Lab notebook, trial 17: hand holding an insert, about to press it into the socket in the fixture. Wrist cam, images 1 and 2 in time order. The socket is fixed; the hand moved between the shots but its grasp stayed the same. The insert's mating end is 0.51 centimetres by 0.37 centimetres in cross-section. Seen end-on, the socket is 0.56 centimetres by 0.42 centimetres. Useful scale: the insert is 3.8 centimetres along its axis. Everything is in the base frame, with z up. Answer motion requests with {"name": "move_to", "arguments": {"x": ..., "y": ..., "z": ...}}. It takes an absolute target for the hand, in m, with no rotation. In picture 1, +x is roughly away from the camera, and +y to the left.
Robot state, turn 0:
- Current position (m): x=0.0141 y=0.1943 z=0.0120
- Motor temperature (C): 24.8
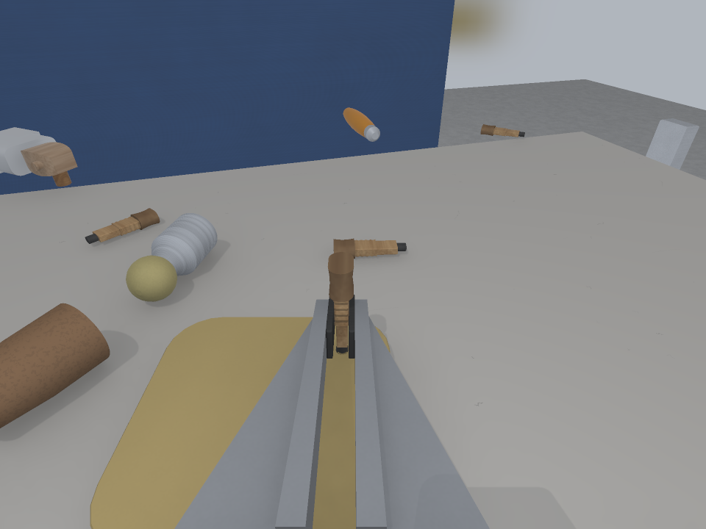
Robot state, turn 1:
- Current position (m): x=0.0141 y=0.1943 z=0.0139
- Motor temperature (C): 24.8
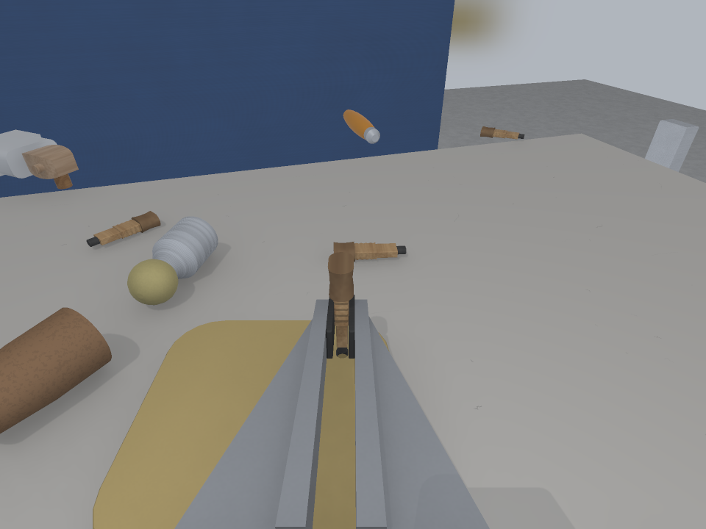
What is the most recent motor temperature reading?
24.8 C
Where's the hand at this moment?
x=0.0141 y=0.1943 z=0.0139
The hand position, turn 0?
x=0.0141 y=0.1943 z=0.0120
